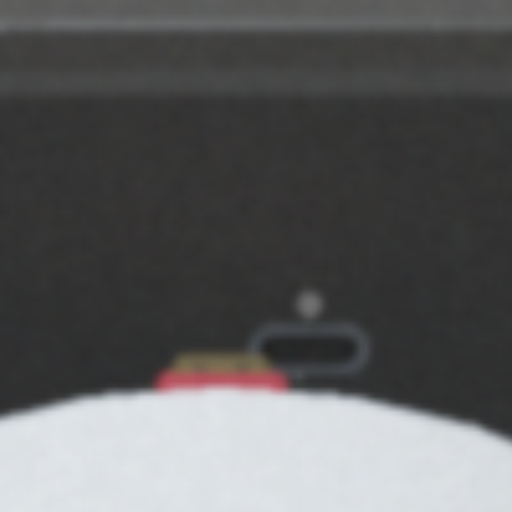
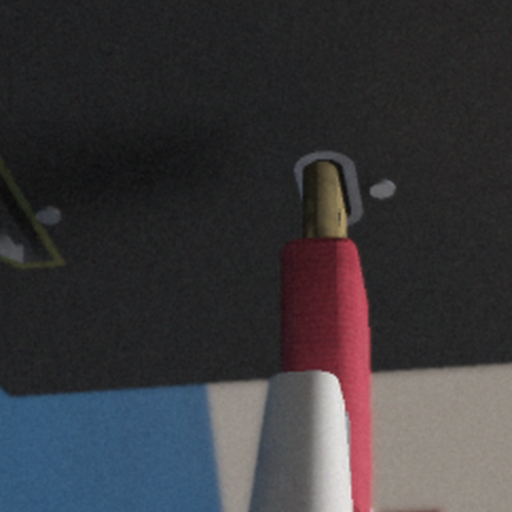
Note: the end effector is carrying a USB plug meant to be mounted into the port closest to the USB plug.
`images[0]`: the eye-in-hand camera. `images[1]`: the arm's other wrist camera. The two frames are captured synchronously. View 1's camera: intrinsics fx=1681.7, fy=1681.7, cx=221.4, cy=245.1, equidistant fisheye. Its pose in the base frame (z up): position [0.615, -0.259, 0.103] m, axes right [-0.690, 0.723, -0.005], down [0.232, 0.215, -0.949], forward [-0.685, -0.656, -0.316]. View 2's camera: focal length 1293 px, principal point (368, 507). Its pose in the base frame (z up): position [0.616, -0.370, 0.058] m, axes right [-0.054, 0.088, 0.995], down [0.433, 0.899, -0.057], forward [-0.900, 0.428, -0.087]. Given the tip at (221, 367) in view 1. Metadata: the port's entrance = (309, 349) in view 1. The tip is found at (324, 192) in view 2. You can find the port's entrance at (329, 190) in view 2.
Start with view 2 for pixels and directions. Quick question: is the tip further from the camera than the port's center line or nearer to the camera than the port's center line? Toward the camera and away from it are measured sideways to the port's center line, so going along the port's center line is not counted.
nearer
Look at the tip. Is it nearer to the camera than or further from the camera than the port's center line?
nearer
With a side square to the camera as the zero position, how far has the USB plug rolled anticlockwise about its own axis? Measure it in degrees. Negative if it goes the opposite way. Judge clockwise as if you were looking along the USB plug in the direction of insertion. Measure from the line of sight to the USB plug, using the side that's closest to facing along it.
7
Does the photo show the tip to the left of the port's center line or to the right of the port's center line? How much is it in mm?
left, 0.4 mm
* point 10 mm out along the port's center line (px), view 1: (314, 395)
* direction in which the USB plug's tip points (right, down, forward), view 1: [0.00, -0.32, 0.95]
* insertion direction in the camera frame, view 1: [0.00, -0.32, 0.95]
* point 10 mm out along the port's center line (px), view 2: (331, 299)
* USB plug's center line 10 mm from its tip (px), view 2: (326, 312)
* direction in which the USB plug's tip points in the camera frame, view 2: [-0.02, -0.93, 0.36]
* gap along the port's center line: 5.4 mm
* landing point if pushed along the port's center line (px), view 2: (323, 131)
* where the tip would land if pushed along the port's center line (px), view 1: (221, 344)
